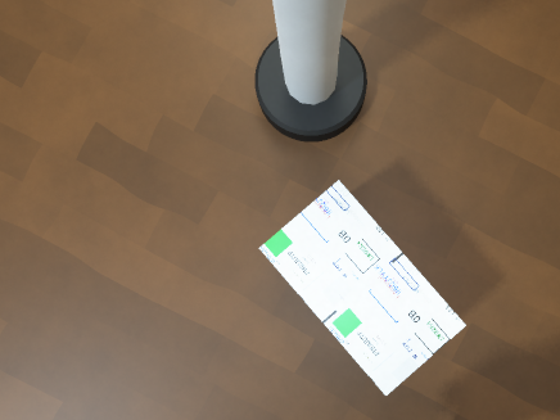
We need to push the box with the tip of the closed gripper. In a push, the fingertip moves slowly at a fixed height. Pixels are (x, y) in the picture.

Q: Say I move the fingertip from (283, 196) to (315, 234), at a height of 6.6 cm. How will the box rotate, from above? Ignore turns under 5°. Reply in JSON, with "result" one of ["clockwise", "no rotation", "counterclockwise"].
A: {"result": "no rotation"}
